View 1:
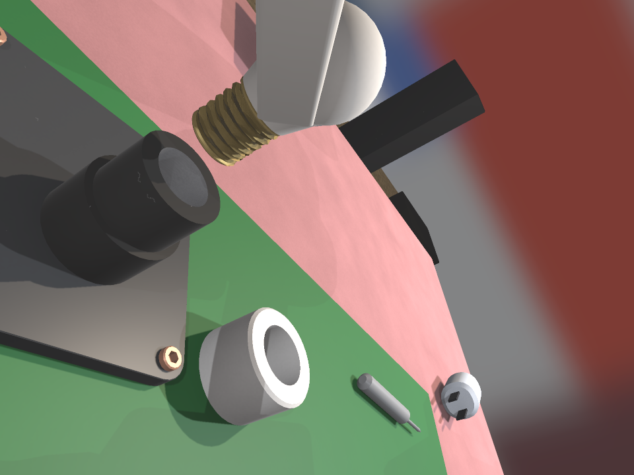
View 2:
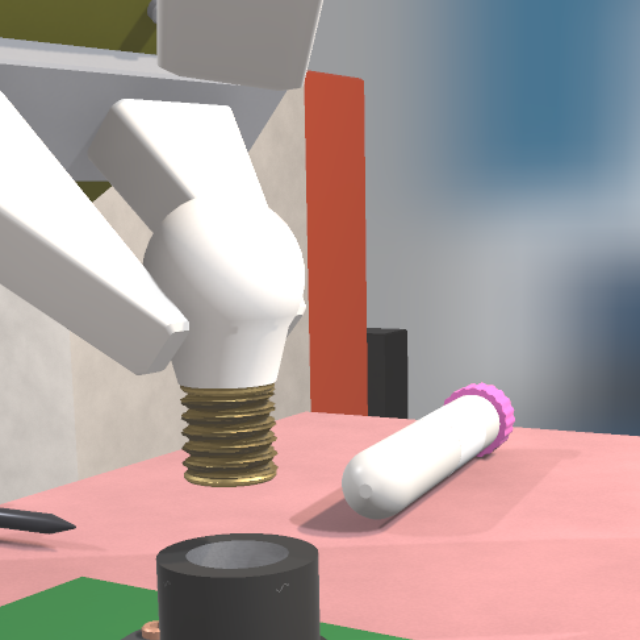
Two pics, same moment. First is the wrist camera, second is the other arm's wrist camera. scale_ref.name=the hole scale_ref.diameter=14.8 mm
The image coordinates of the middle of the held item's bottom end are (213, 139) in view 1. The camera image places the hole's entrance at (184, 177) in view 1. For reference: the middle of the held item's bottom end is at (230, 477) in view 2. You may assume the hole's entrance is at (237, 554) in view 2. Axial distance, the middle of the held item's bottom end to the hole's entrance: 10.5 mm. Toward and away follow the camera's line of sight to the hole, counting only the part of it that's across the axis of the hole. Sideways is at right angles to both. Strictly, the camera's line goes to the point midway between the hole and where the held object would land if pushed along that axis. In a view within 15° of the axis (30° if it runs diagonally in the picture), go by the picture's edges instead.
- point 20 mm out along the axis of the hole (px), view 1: (255, 131)
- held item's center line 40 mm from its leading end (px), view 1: (378, 30)
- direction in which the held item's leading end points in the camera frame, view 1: [-0.84, 0.42, 0.35]
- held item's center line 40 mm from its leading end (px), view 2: (221, 194)
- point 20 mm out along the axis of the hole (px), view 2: (233, 416)
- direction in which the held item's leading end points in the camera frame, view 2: [0.02, 0.98, 0.21]
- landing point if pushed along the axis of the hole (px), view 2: (233, 547)
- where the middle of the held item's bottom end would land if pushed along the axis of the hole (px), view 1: (178, 162)
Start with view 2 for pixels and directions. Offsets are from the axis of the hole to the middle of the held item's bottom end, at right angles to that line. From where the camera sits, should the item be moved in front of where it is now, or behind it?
in front
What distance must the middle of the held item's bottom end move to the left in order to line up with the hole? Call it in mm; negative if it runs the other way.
-0.6
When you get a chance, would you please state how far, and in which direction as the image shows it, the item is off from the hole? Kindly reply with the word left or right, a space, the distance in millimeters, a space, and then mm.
left 0.6 mm
